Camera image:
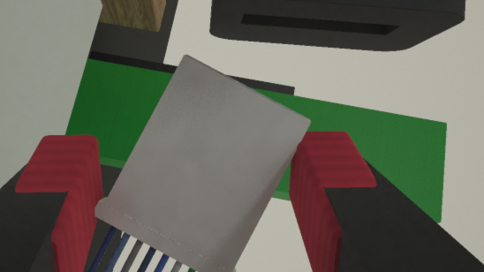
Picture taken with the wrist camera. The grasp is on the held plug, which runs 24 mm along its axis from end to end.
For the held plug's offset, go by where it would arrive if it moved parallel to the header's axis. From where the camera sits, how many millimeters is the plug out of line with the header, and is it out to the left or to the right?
8.8 mm, to the left

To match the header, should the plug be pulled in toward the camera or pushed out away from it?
Pulled in

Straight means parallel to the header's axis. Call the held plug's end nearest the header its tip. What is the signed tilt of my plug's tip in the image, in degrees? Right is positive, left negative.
24°
